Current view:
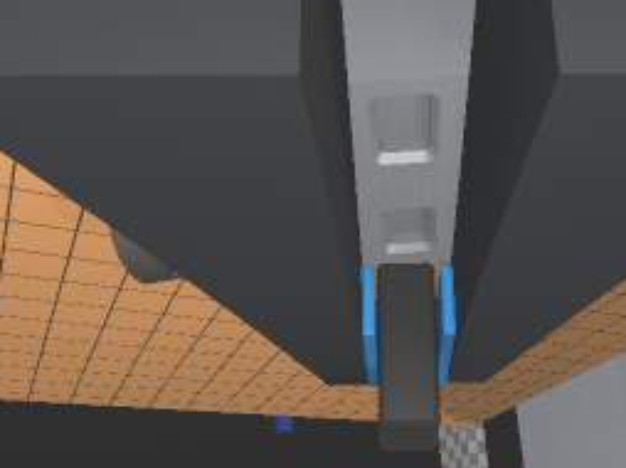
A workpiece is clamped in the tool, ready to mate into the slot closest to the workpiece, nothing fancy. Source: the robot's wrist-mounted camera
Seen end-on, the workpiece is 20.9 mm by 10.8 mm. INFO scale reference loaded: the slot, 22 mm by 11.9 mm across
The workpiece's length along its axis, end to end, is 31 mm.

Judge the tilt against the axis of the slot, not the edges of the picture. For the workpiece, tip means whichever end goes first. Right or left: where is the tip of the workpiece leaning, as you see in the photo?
right
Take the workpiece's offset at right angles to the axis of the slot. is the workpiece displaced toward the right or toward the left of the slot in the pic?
toward the left
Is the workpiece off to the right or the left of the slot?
It's off to the left.
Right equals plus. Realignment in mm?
2.8 mm
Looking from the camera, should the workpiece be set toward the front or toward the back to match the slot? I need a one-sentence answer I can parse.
It should be set toward the back.
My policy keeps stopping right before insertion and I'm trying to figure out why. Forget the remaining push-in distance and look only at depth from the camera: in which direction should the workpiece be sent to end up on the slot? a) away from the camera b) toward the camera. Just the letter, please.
a
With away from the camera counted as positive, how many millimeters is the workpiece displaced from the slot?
-9.4 mm
